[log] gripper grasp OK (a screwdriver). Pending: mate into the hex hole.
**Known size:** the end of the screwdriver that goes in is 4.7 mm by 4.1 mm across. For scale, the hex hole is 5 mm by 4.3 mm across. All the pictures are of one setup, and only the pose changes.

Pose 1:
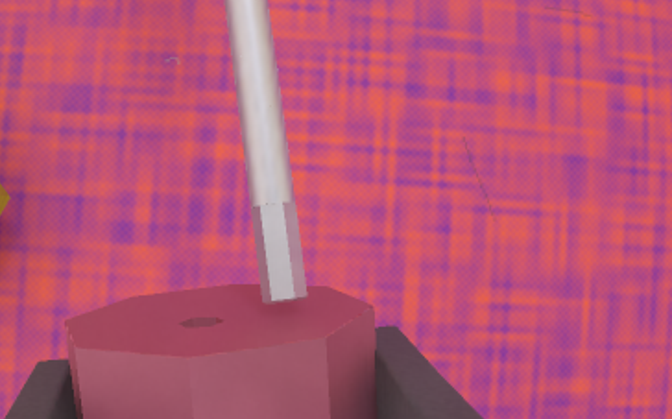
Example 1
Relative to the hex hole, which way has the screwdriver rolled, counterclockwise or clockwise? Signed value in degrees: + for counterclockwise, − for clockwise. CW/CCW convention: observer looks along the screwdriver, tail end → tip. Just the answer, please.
0
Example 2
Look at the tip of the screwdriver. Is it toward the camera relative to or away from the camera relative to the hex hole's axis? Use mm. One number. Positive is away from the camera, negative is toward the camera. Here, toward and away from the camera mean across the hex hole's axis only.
-1
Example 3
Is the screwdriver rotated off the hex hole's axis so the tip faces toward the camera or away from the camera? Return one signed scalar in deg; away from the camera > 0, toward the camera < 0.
-11
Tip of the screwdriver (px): [285, 301]
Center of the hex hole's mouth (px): [201, 322]
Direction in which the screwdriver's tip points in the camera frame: [0.12, 0.99, -0.09]

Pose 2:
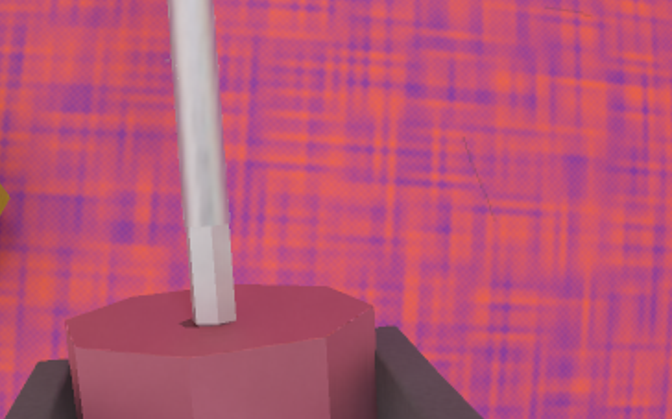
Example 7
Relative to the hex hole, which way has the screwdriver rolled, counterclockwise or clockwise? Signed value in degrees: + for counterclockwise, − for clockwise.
-12
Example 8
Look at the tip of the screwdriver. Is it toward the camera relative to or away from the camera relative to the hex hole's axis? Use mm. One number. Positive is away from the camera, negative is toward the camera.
-2
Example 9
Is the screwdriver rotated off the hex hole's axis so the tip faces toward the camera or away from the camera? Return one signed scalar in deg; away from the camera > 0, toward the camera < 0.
-3
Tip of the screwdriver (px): [214, 323]
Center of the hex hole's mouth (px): [201, 322]
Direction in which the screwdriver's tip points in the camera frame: [0.08, 1.00, 0.04]

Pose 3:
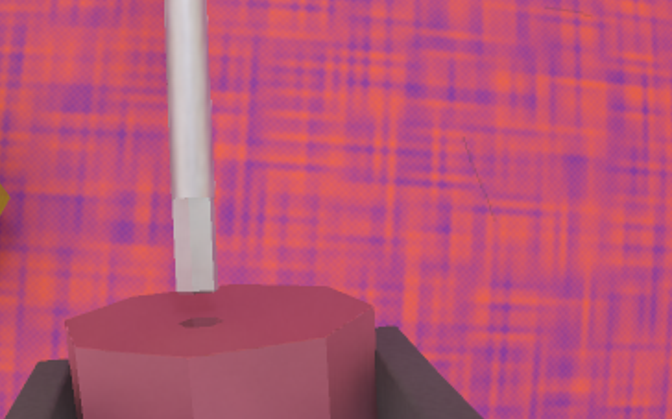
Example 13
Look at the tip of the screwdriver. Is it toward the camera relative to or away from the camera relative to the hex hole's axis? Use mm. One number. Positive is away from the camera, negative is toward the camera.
2
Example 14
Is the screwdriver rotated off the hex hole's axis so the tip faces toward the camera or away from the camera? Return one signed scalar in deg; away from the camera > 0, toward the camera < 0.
-8
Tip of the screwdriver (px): [197, 292]
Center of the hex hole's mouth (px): [201, 322]
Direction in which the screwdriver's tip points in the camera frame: [0.05, 1.00, -0.04]

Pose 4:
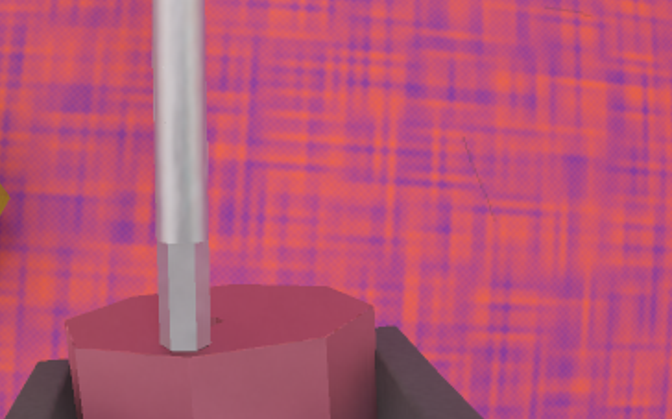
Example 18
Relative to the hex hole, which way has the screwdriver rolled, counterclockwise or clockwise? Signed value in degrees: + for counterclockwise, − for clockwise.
6
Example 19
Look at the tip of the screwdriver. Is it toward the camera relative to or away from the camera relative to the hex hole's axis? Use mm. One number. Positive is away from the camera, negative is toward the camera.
-11
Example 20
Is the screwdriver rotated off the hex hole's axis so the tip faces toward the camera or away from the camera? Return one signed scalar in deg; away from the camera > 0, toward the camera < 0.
2
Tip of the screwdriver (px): [185, 346]
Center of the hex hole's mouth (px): [201, 322]
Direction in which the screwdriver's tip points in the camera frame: [0.01, 0.99, 0.14]

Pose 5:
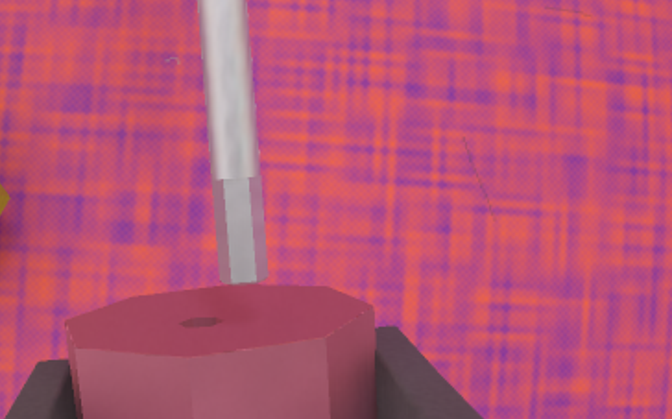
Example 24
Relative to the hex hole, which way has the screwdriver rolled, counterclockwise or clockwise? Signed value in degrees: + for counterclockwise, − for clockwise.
6
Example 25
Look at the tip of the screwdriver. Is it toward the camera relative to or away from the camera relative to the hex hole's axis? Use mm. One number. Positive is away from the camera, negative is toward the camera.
-6
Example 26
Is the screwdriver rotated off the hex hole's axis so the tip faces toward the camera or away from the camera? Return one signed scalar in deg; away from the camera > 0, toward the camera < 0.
0
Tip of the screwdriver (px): [244, 281]
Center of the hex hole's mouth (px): [201, 322]
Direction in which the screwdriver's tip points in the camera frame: [0.08, 0.99, 0.09]

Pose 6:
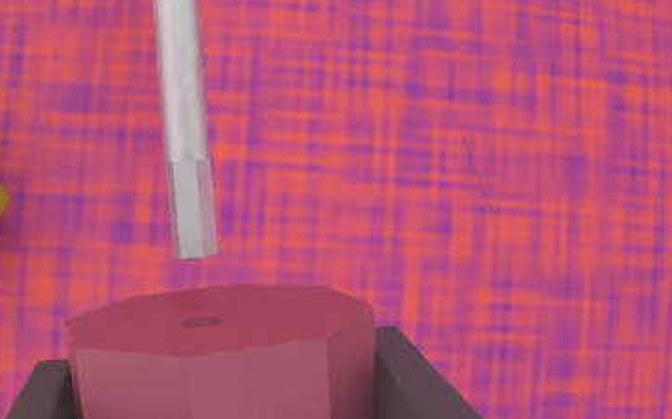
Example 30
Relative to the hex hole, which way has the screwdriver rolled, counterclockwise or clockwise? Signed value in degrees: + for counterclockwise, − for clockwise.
0
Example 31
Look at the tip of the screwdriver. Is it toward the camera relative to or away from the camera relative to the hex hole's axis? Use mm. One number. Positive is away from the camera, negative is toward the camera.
0
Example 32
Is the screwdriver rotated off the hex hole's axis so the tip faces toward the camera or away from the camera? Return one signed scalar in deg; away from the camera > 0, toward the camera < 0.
0
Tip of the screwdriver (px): [195, 257]
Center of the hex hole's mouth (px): [201, 322]
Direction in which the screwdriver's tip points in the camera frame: [0.08, 0.99, 0.10]

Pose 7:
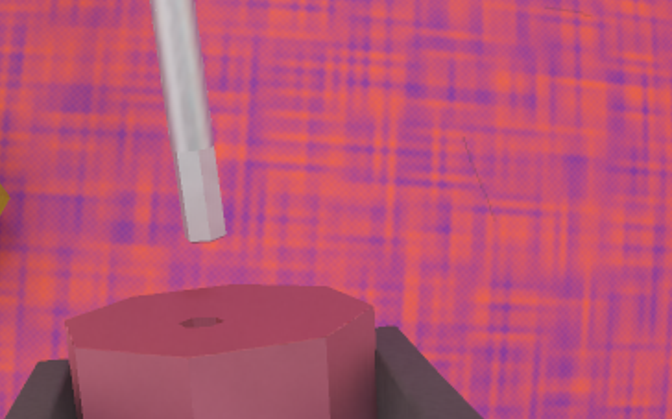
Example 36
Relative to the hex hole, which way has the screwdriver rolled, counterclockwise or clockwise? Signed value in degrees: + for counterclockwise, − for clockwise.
-8
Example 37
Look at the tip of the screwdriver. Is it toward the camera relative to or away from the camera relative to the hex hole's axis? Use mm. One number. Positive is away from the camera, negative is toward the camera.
5
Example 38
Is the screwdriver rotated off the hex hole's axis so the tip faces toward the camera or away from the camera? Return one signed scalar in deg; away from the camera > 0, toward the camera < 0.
7
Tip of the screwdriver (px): [205, 238]
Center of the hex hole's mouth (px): [201, 322]
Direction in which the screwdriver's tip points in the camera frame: [0.13, 0.97, 0.22]

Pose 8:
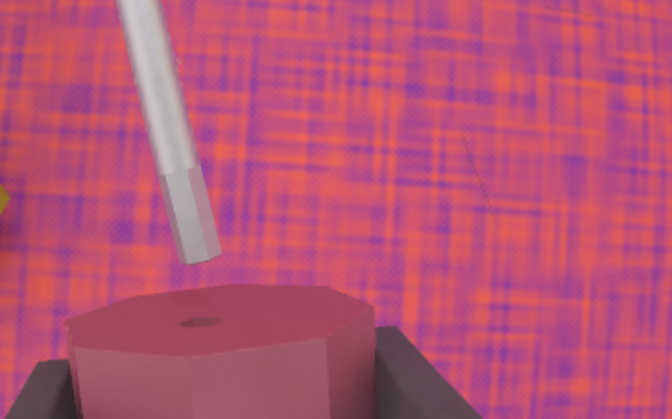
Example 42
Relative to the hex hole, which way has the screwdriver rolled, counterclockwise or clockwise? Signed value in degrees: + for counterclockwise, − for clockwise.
1
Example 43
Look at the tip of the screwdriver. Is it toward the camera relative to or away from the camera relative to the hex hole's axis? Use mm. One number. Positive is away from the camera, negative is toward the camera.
3
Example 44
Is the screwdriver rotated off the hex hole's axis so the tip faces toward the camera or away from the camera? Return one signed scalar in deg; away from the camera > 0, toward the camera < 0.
2
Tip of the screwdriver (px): [201, 260]
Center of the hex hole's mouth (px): [201, 322]
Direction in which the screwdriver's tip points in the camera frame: [0.23, 0.96, 0.14]
